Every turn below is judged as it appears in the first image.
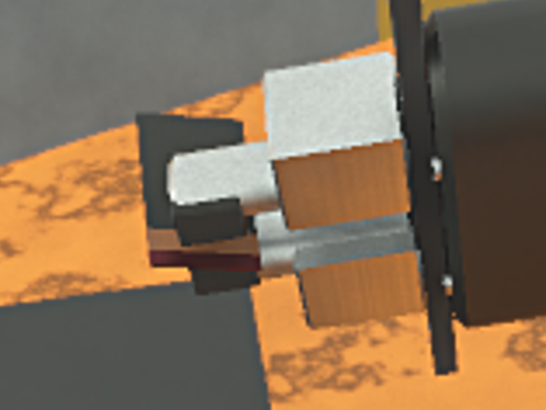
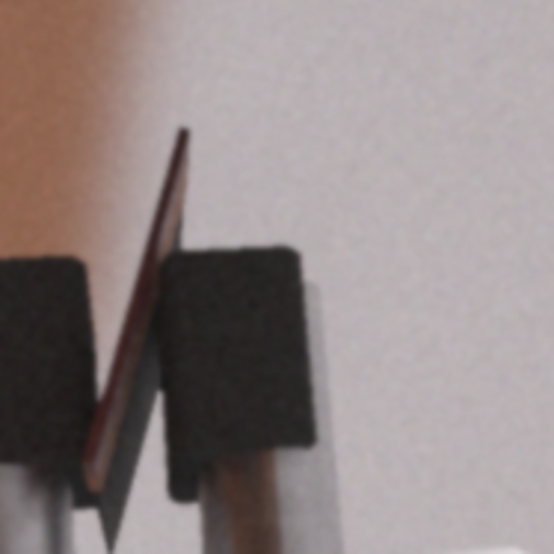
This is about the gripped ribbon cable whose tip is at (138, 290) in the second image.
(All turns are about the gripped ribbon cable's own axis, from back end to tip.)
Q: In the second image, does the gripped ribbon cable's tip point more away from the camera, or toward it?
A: Toward
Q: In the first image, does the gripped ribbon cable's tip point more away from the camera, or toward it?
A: Toward
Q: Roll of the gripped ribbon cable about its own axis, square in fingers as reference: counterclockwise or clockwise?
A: Clockwise
